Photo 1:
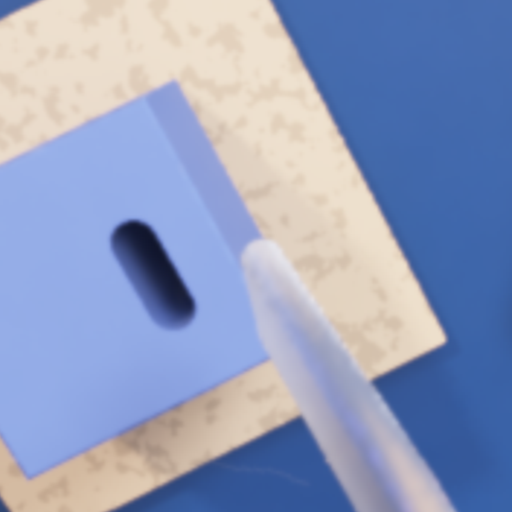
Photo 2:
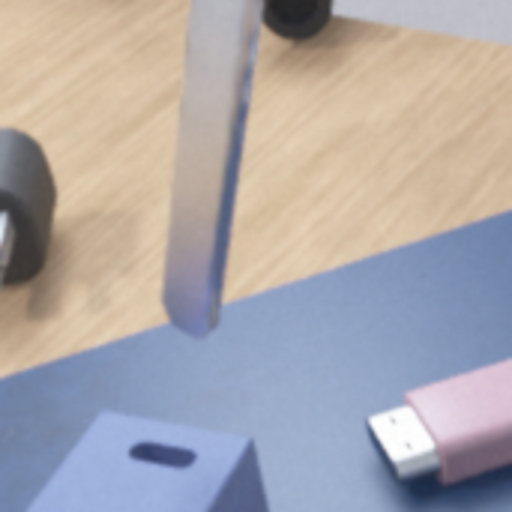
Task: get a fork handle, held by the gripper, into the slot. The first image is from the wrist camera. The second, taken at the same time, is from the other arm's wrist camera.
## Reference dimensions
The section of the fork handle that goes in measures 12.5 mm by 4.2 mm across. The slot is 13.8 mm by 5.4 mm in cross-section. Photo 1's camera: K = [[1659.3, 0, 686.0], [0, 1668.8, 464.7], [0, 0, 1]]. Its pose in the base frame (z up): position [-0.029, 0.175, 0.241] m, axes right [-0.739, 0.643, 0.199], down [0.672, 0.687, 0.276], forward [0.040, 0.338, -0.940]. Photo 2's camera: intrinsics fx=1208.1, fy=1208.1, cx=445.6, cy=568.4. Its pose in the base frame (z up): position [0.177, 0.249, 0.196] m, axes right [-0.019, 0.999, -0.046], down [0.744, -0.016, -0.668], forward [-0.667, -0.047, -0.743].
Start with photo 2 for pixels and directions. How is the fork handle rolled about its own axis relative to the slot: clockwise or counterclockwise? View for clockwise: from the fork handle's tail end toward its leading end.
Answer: clockwise
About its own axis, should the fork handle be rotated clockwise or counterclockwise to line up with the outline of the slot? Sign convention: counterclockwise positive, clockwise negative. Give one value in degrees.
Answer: 15.4
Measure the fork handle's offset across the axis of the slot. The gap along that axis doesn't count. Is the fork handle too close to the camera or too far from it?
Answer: Too far
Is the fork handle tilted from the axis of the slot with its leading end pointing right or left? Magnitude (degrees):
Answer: left, 16.9 degrees
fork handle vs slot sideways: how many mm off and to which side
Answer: 10.4 mm, right
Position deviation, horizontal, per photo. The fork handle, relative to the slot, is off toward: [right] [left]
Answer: Right
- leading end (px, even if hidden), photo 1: (262, 283)
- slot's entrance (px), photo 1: (153, 275)
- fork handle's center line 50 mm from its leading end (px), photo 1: (393, 494)
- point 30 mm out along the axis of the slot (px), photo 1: (122, 327)
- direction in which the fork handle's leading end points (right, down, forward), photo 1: [-0.42, -0.43, 0.80]
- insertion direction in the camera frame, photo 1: [-0.20, -0.28, 0.94]
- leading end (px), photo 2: (187, 328)
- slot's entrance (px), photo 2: (162, 454)
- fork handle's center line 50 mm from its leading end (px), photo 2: (219, 62)
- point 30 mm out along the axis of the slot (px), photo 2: (123, 324)
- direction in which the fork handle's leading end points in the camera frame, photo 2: [-0.25, 0.68, 0.69]
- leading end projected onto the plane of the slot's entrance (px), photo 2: (208, 414)
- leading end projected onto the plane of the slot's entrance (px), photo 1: (270, 253)
